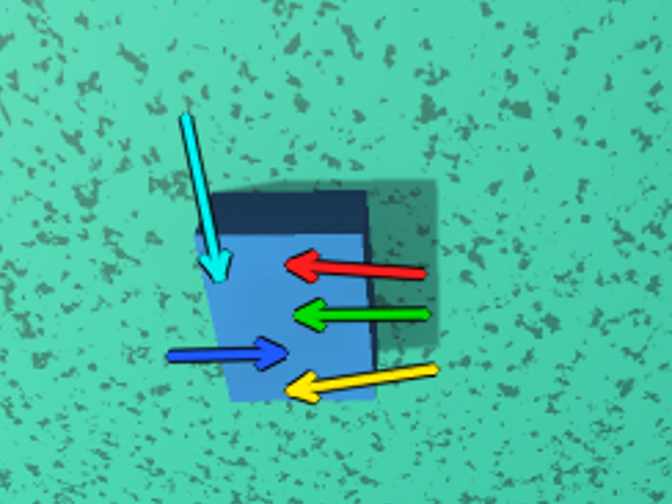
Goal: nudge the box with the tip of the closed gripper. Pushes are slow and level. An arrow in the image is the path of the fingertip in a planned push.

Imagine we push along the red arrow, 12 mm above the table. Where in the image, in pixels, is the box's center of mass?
[296, 299]

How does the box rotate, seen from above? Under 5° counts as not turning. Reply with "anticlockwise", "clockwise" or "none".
anticlockwise
